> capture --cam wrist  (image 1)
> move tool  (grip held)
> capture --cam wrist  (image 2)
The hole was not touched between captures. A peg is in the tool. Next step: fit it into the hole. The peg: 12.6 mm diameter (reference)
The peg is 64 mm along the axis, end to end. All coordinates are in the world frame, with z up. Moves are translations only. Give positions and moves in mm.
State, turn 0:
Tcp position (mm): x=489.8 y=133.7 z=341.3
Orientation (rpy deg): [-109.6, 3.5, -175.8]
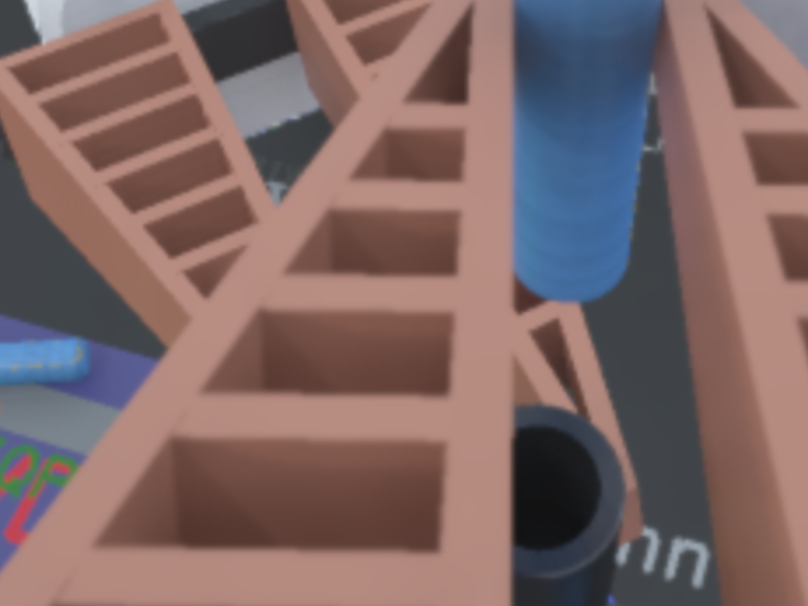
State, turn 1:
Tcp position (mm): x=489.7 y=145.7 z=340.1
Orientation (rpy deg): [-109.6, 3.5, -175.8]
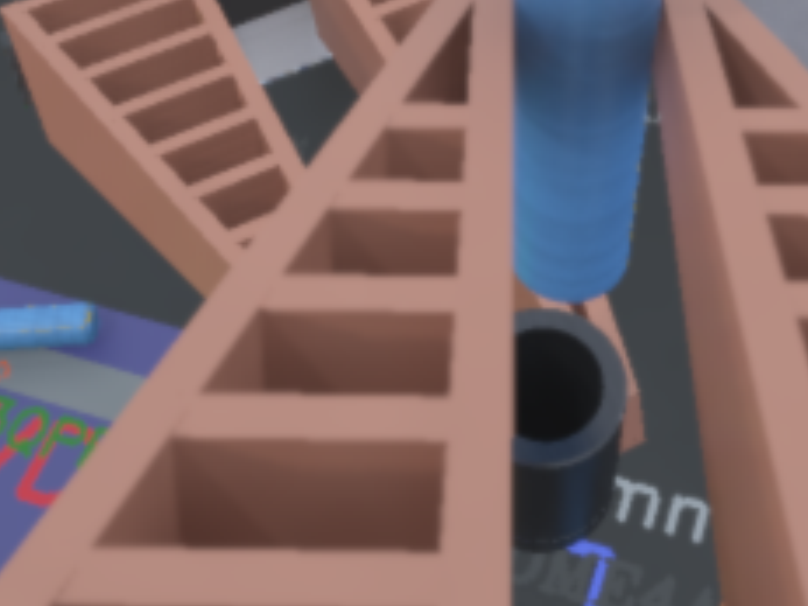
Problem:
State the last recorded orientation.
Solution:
[-109.6, 3.5, -175.8]
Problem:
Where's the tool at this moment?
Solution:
x=489.7 y=145.7 z=340.1
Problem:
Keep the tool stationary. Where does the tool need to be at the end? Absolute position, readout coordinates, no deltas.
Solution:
x=489.7 y=145.7 z=340.1
